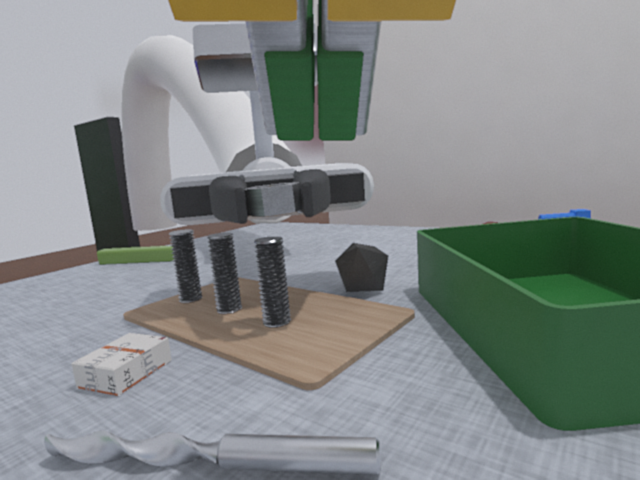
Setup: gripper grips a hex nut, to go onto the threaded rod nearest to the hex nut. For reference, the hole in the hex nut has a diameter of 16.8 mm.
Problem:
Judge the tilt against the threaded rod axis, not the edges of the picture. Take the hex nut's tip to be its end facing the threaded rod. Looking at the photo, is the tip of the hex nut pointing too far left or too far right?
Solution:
It's pointing too far right.
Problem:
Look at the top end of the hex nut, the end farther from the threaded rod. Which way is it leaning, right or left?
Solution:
Left
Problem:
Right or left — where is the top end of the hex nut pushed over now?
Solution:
It is pushed over to the left.
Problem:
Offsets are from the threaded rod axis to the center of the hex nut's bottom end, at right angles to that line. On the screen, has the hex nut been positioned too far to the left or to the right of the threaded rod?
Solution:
It has been positioned too far to the right.
